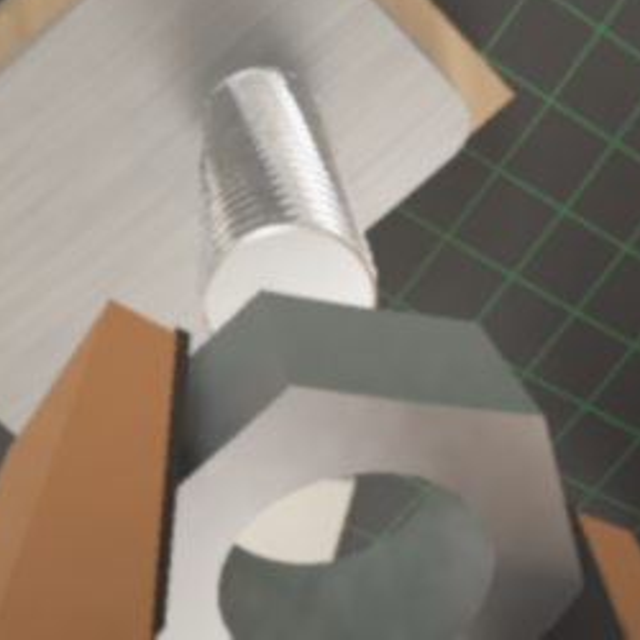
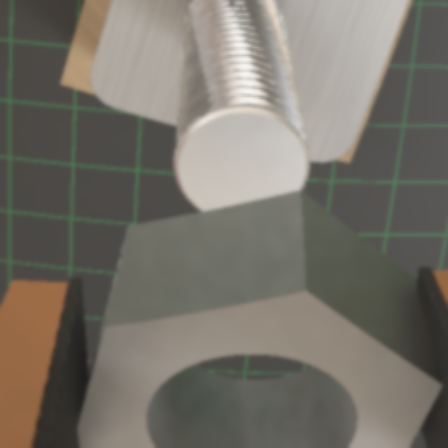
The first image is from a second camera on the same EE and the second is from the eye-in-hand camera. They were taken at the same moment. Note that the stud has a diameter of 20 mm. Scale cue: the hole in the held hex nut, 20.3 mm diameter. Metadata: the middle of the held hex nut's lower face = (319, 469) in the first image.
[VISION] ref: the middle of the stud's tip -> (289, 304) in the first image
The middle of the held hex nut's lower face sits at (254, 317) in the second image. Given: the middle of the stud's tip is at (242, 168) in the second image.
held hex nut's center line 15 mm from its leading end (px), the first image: (352, 569)
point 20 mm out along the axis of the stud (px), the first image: (303, 395)
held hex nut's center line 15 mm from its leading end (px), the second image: (252, 411)
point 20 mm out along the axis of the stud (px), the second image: (246, 242)
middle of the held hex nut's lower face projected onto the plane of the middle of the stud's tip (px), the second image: (245, 174)
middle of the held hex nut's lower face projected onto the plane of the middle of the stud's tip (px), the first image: (291, 295)

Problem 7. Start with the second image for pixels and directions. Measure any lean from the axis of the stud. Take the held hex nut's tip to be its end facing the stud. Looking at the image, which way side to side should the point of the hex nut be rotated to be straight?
Left

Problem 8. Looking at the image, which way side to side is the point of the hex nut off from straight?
Right

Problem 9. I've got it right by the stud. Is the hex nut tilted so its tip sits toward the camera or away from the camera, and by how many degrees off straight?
Tip toward the camera, 4°

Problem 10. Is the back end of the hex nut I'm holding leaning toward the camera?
No.

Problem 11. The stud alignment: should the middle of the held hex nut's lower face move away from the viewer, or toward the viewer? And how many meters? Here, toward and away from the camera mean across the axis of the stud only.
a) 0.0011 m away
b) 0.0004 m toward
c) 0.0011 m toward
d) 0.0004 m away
c

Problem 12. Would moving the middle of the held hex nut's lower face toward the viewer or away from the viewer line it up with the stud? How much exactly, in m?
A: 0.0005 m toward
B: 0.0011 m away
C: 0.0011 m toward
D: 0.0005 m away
C
